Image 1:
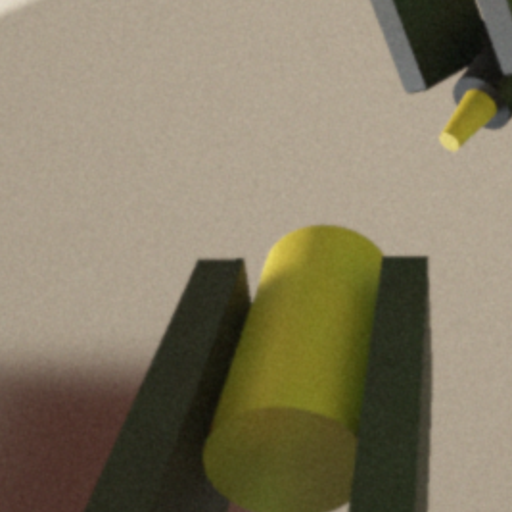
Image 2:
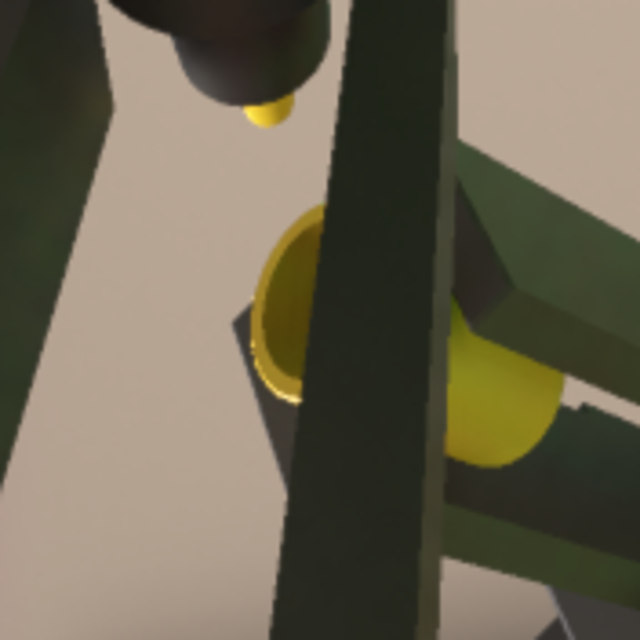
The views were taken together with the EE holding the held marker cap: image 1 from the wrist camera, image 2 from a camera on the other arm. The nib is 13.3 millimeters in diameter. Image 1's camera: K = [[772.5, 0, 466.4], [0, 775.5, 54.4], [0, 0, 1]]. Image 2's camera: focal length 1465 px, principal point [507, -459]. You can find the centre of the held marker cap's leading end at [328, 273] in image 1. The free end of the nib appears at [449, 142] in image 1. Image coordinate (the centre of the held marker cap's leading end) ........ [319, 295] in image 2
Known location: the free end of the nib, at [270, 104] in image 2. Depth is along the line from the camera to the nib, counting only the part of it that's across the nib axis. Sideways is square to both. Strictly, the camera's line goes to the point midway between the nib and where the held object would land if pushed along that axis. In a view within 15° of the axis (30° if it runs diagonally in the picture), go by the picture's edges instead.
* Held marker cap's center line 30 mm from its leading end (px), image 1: [287, 460]
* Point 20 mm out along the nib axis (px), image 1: [382, 222]
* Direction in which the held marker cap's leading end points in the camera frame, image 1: [-0.01, -0.43, 0.90]
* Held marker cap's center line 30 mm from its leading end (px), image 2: [495, 369]
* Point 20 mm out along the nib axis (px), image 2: [293, 212]
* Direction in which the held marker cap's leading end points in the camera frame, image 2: [-0.57, -0.57, -0.59]
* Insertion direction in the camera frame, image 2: [0.00, -0.75, -0.66]
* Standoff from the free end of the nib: 33.0 mm
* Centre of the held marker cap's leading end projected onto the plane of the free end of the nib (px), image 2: [285, 130]
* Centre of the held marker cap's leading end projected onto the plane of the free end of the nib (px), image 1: [448, 131]
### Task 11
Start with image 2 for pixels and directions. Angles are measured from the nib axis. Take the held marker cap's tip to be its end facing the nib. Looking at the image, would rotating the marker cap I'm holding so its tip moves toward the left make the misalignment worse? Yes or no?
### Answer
Yes
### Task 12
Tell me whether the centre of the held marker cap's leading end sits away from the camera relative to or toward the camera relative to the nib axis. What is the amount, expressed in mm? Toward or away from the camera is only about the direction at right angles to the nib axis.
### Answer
Toward, 2.6 mm
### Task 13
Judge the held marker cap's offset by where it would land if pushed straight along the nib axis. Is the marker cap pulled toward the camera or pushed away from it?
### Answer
pulled
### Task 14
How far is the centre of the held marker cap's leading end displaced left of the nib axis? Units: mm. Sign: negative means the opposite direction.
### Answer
-0.8
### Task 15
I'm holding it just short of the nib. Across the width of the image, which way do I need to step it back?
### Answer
To the left.
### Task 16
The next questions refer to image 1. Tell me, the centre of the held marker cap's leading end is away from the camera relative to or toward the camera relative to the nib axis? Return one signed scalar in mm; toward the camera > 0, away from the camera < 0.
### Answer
2.4
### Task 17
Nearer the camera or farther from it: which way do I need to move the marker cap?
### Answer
Farther from it.
